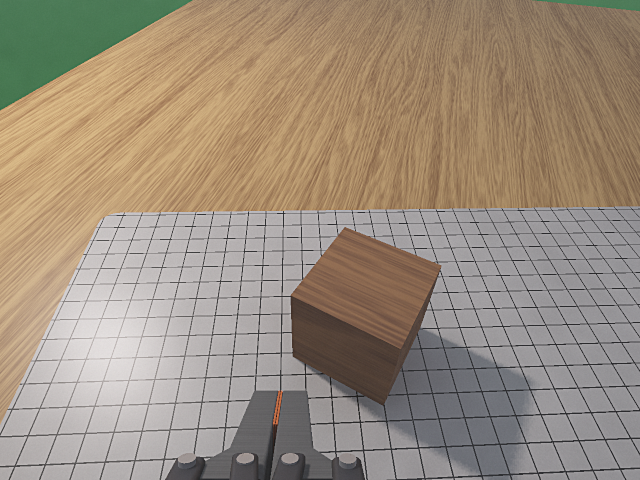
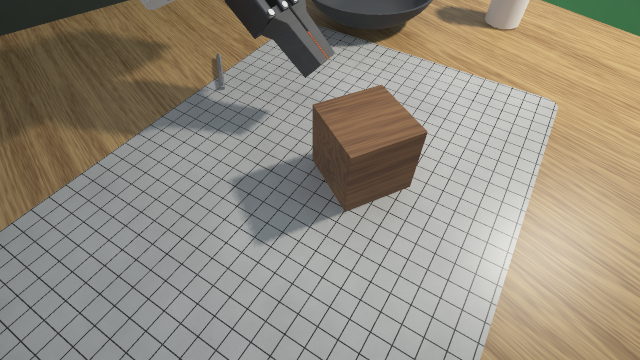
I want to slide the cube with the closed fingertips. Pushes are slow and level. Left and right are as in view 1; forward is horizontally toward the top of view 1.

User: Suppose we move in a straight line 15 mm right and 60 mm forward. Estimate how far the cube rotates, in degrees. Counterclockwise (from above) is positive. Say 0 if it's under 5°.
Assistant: -20

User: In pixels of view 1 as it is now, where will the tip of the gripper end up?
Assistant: [319, 294]

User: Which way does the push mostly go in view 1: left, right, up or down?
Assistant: up

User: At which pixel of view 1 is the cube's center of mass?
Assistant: [363, 313]

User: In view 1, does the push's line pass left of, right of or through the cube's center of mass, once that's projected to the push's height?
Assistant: Left of it
